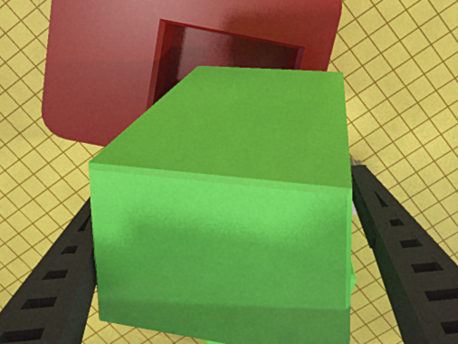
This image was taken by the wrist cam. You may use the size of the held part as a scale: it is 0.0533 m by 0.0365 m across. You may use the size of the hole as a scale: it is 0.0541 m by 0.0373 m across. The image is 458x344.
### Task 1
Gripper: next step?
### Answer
Tilt the held part's back end 10° to the right and 3° away from the viewer, pivoting on its leading end. Turn it 13° clockwise, as seen from its back end. Move the held part 19.0 mm to the left and 5.6 mm toward the viewer. Then push it straight in.
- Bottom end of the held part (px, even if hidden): [269, 115]
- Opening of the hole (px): [223, 81]
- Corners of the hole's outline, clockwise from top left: [164, 24], [299, 50], [279, 134], [150, 109]
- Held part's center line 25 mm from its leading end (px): [256, 149]
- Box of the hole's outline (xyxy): [150, 24, 299, 134]
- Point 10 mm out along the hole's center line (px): [220, 91]
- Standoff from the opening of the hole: 14.0 mm
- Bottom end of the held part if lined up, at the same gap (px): [219, 96]
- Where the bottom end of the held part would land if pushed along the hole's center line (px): [268, 98]
